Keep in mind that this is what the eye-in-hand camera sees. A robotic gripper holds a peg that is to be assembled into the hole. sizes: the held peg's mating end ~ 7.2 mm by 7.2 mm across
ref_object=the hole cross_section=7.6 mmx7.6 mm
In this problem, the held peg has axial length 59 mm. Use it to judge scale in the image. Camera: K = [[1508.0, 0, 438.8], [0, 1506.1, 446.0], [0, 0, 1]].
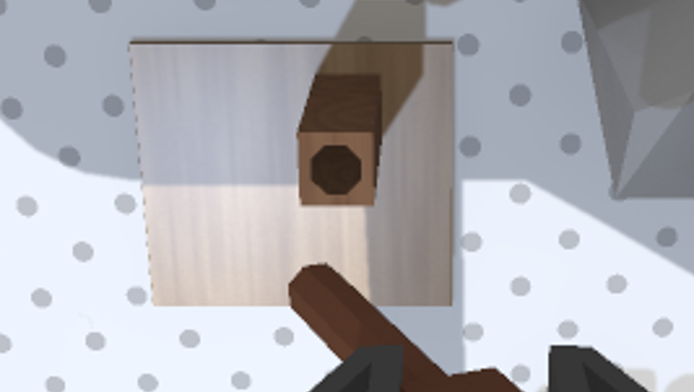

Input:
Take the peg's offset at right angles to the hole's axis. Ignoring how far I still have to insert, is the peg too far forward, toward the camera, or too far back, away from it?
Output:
It's too far back.
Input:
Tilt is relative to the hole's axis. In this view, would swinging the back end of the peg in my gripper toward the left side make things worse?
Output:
No
